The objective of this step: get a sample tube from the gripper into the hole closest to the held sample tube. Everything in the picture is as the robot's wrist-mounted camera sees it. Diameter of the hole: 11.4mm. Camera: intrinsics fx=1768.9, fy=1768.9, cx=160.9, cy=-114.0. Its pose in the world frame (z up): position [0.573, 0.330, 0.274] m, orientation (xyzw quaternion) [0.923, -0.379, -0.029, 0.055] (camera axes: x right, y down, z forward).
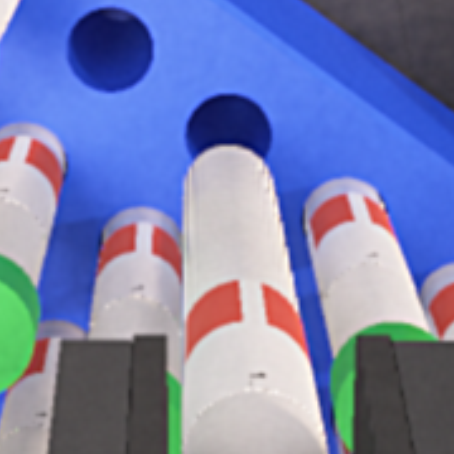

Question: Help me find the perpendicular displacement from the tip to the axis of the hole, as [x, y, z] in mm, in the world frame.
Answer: [0.9, 0.1, 0.0]
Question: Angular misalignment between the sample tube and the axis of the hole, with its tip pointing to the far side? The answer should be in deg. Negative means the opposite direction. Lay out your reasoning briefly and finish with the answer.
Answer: Tip at (228, 188)
50 mm back along its center line: (241, 327)
If it were straight, that would be at (242, 351)
The difference has a component of 23.7 px to the near side
At about 10.77 px/mm, that's 23.7 / 10.77 = 2.2 mm
Its back end leans asin(2.2 / 50) = 3° that way, so its tip points to the far side
Answer: 3
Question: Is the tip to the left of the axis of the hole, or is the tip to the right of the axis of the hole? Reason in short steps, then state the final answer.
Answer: Tip at (228, 188), hole at (228, 135)
Gap along the axis ≈ 20.9 mm
Pushed straight in, it lands at (224, 140)
Its miss has a component of 4.8 px left
Scale that way ≈ 7.75 px/mm
Offset = 4.8 / 7.75 = 0.6 mm
Answer: Left
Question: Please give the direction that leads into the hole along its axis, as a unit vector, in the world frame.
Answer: [0.00, 0.00, -1.00]
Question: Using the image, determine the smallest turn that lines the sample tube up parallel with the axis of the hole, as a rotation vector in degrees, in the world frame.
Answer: [2, -2, 0]
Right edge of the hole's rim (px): (272, 131)
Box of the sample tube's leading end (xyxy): [188, 148, 268, 227]
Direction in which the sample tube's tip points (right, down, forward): [0.01, -0.08, 1.00]
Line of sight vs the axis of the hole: 15 degrees
